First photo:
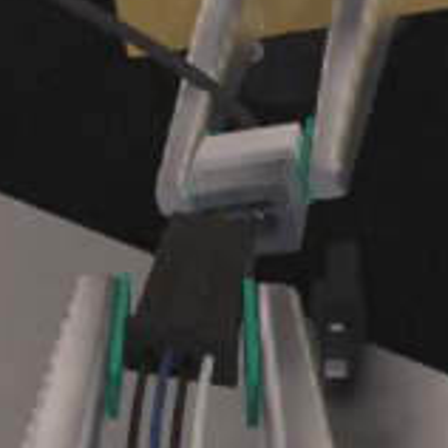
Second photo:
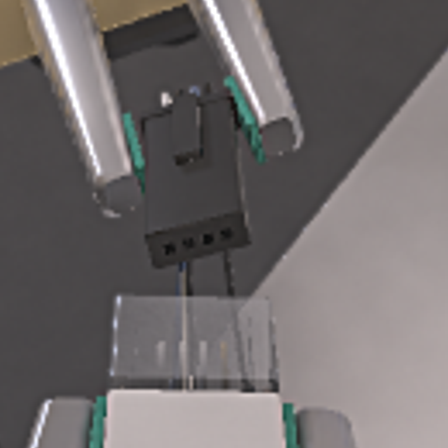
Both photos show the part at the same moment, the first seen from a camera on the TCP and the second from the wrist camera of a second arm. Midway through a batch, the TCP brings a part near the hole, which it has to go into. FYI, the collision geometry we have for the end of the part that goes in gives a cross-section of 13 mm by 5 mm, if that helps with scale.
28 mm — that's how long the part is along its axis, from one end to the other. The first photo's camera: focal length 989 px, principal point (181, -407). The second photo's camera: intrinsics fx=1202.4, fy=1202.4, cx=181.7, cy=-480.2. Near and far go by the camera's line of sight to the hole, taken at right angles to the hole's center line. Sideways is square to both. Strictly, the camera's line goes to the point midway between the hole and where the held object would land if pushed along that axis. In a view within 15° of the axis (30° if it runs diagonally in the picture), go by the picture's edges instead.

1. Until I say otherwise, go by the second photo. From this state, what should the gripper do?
Turn the part 15° anticlockwise, as seen from its rear end. Shift the part 1.0 mm to the left and 3.9 mm away from the viewer. Then slide it straight in.
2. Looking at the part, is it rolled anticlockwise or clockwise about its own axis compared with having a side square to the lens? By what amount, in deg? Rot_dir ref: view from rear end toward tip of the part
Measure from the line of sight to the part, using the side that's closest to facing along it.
clockwise, 10°
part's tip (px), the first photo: (213, 232)
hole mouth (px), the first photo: (236, 222)
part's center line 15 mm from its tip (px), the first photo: (196, 292)
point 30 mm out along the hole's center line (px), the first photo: (197, 338)
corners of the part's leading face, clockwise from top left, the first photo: (171, 209), (256, 220), (255, 255), (170, 243)
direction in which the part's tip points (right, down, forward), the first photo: [0.19, 0.08, 0.98]
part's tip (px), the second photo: (198, 241)
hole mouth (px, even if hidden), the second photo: (192, 335)
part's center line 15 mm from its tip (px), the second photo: (193, 169)
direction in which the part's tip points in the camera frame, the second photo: [0.03, 0.08, -1.00]
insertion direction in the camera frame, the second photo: [0.00, 0.11, -0.99]
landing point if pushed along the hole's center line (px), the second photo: (199, 305)
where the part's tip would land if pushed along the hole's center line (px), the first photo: (226, 197)
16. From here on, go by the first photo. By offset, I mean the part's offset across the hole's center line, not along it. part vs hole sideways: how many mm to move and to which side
2.8 mm, right
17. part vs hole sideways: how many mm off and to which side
2.8 mm, left
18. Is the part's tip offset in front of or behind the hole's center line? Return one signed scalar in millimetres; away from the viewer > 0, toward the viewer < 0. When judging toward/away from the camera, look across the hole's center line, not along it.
-2.8
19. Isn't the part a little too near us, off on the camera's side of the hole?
Yes
